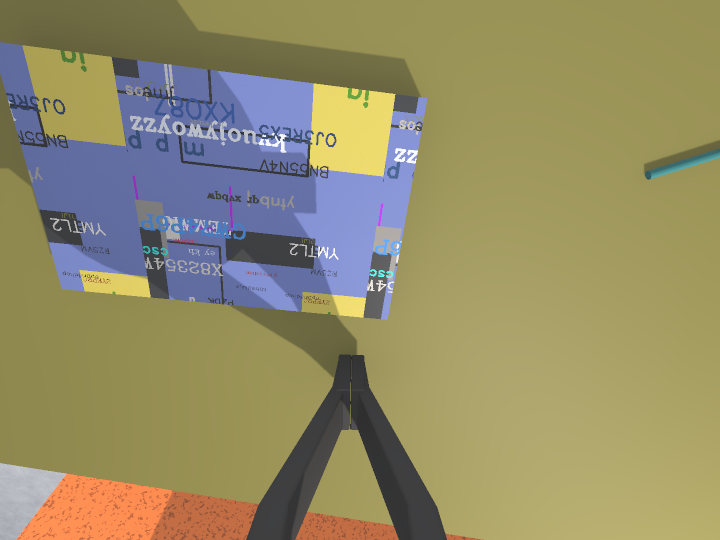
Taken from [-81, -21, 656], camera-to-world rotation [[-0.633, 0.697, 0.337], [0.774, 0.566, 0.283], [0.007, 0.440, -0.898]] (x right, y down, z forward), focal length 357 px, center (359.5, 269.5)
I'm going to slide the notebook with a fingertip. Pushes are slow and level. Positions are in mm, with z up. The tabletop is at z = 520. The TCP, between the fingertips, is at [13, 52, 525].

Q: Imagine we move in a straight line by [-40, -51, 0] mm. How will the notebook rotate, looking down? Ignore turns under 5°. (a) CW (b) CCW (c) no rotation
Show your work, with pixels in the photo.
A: The push goes from [351, 373] to [314, 252].
In the photo, it goes mostly up.
The center of mass is at [228, 200].
The push's line passes right of the center of mass.
Pushing up, right of the center of mass, turns it counterclockwise.
Answer: b

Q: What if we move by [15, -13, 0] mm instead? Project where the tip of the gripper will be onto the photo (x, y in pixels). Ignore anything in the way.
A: [310, 378]

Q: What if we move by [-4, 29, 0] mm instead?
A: [401, 397]

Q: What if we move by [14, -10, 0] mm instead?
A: [316, 382]

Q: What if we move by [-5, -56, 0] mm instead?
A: [255, 304]

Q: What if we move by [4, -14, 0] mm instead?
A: [322, 364]
